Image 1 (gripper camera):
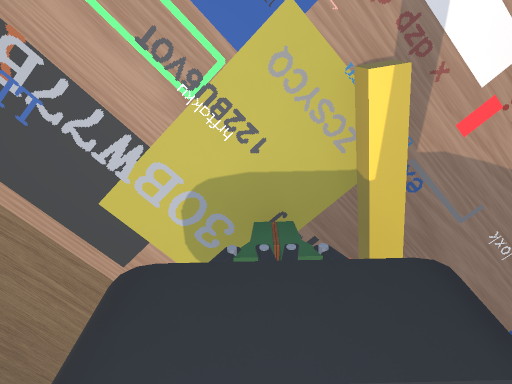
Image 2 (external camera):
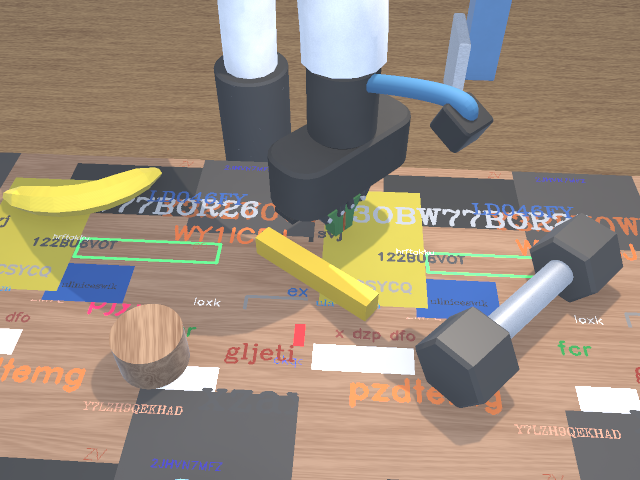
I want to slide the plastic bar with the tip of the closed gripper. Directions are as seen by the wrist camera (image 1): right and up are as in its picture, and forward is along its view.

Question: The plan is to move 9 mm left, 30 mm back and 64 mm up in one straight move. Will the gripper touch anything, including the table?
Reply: No.
